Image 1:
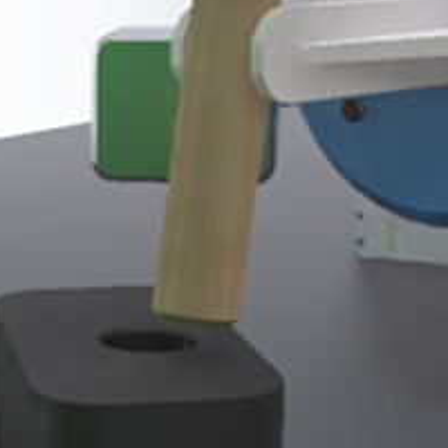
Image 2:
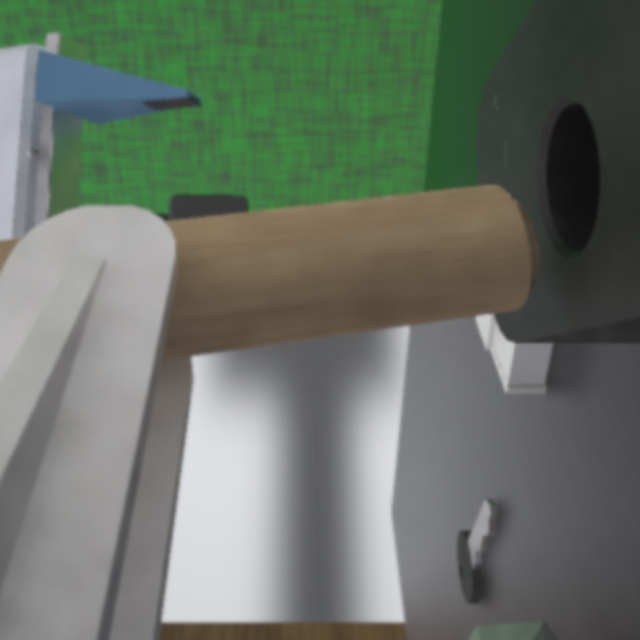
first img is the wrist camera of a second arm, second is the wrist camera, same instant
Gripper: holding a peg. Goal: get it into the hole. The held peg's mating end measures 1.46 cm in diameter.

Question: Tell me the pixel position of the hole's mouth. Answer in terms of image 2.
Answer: (565, 176)
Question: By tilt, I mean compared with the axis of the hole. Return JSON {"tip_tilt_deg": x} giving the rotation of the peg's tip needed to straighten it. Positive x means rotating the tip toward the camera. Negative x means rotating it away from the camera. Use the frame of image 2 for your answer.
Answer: {"tip_tilt_deg": 8}
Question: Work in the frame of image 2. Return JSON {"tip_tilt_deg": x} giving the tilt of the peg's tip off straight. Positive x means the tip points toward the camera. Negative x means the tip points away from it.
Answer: {"tip_tilt_deg": -8}
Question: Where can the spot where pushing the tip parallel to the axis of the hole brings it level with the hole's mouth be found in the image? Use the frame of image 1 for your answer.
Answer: (193, 347)
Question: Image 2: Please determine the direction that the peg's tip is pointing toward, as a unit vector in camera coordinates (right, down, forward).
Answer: [0.98, -0.10, 0.15]
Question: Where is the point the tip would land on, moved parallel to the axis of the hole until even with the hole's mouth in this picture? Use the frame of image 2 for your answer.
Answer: (550, 245)
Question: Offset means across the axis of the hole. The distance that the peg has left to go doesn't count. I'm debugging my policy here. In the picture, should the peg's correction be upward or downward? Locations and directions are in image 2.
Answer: Upward
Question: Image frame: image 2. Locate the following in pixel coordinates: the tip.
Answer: (516, 245)
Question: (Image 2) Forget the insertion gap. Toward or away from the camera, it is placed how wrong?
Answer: Too far away from the camera
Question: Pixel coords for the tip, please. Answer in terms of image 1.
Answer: (194, 324)
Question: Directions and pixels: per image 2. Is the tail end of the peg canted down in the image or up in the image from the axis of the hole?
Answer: down
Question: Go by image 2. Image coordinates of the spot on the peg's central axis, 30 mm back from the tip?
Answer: (260, 277)
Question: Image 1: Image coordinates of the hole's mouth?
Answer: (148, 338)
